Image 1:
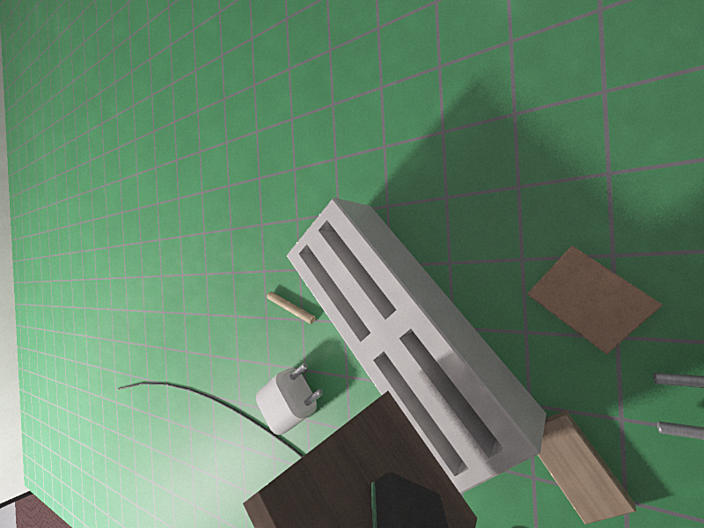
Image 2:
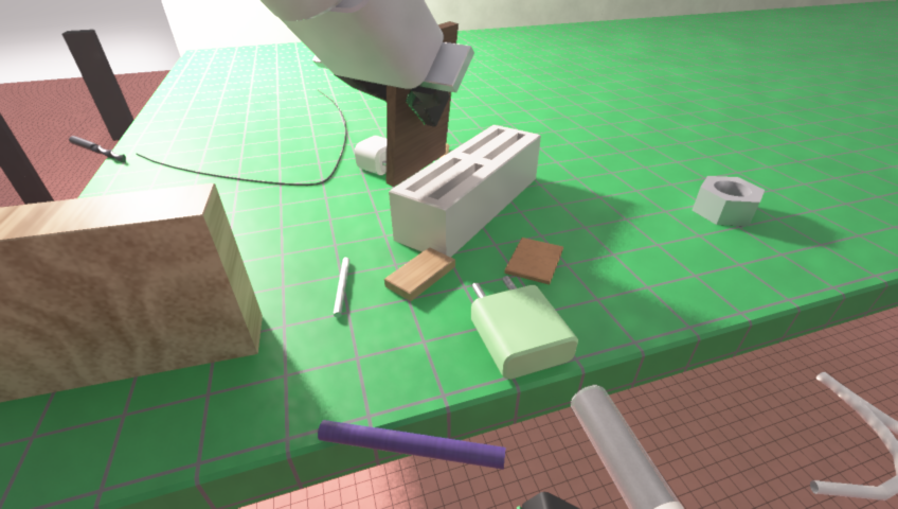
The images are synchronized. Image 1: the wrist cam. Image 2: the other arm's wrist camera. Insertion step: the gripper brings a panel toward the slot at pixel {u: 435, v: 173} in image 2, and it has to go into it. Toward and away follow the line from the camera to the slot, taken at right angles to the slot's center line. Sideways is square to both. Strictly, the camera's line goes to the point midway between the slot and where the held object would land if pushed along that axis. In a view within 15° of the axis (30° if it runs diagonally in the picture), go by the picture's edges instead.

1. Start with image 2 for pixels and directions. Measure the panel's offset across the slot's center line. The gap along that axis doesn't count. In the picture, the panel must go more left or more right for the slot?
More right
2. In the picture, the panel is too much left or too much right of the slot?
Too much left
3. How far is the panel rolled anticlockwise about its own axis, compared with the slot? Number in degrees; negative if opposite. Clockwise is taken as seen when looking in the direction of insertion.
0
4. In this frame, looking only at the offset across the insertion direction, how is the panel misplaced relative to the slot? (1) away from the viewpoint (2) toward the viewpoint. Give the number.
2
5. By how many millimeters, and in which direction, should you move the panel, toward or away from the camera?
8.9 mm away from the camera
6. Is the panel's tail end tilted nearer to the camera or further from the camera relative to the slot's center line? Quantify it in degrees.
Nearer, 5°
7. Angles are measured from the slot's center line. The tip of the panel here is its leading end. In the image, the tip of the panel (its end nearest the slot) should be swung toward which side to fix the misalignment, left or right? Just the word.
right
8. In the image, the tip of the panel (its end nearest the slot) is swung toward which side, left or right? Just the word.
left
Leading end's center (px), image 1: (424, 453)
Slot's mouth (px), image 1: (417, 410)
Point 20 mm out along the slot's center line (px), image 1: (398, 429)
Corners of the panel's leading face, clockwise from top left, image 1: (378, 397), (388, 390), (477, 517), (464, 524)
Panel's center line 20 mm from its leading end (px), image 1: (410, 477)
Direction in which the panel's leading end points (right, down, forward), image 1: [0.44, 0.05, 0.90]
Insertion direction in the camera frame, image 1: [0.53, -0.03, 0.85]
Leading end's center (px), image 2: (417, 168)
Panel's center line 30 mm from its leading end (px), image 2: (420, 125)
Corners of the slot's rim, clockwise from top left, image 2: (404, 189), (453, 157), (462, 159), (414, 192)
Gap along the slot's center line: 8.4 mm
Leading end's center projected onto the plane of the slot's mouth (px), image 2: (418, 179)
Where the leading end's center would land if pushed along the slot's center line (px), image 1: (431, 444)
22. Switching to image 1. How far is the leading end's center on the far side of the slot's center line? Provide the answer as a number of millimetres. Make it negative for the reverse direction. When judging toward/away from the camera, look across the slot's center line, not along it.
7.4
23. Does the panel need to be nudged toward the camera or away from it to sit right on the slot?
Toward it
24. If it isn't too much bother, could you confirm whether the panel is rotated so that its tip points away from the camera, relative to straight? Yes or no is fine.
Yes
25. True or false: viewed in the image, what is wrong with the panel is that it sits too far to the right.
True
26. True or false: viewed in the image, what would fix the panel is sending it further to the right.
False
